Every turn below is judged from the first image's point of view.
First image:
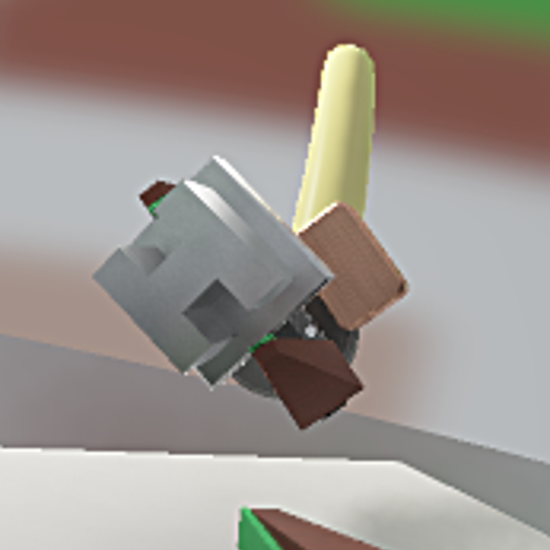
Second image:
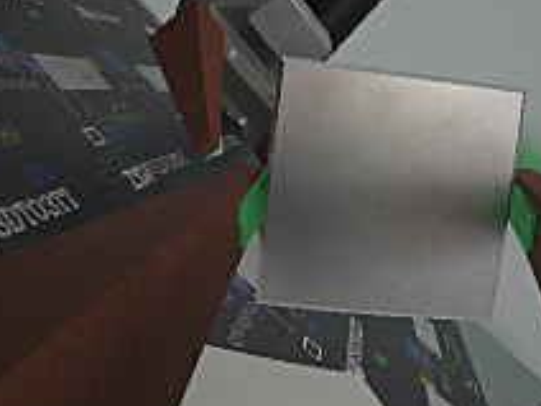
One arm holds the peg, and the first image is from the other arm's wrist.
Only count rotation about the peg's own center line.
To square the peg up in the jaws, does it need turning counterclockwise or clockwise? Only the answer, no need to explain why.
clockwise

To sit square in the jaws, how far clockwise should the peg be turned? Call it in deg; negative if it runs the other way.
6

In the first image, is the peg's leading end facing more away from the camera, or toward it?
toward
